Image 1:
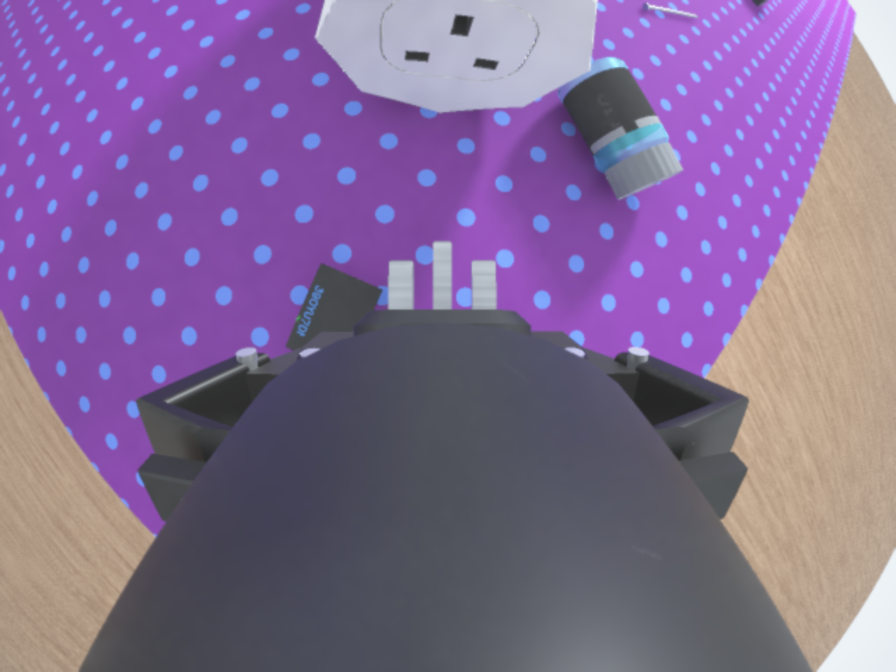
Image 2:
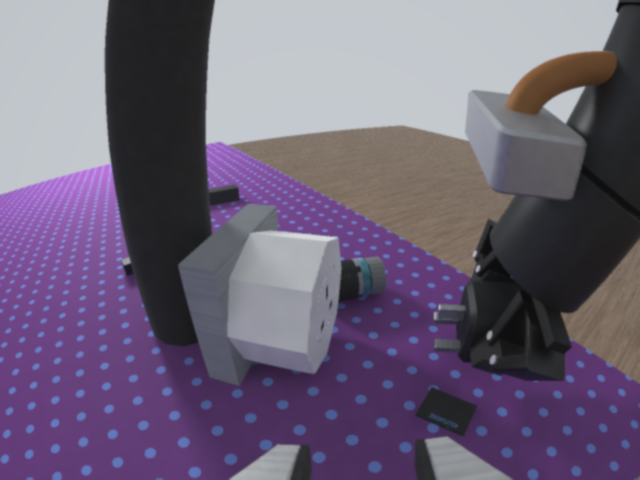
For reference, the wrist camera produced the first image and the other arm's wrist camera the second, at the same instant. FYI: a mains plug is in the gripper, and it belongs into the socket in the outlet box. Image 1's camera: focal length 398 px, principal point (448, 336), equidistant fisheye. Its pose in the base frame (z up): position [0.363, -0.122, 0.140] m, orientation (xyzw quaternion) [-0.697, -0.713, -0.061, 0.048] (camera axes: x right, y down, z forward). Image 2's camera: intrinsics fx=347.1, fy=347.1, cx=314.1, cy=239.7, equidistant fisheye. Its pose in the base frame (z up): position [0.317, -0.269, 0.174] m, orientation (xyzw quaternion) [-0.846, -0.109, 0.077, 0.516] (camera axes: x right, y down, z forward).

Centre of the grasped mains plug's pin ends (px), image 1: (442, 253)
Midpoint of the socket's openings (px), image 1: (457, 41)
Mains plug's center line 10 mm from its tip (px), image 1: (442, 293)
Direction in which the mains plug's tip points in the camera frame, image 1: [0.00, -1.00, 0.03]
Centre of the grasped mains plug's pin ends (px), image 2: (436, 320)
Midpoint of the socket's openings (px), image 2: (326, 302)
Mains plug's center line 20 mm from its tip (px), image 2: (469, 322)
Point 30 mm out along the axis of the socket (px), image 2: (376, 309)
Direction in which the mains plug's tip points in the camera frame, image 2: [-0.97, -0.05, 0.25]
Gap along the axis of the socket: 66.3 mm
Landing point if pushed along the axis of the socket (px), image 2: (325, 306)
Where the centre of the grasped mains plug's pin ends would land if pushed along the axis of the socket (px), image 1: (448, 42)

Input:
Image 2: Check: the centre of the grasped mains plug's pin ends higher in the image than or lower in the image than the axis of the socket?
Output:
Lower

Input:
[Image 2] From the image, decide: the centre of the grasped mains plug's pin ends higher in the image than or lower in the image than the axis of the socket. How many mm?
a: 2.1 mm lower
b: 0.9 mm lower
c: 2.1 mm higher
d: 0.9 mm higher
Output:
a

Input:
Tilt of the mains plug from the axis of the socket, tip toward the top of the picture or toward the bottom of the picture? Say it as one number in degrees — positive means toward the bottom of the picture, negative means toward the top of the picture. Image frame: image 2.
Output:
3

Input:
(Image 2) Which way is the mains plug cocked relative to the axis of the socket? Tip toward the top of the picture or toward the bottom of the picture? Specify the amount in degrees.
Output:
3 degrees down

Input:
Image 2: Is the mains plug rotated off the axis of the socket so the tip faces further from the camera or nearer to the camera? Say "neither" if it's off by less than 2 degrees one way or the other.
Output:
neither

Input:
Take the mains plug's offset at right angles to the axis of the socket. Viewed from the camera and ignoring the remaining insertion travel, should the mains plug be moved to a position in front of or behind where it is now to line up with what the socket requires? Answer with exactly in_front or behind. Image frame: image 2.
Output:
behind

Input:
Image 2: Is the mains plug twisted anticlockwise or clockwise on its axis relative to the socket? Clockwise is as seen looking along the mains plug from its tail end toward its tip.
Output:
Anticlockwise
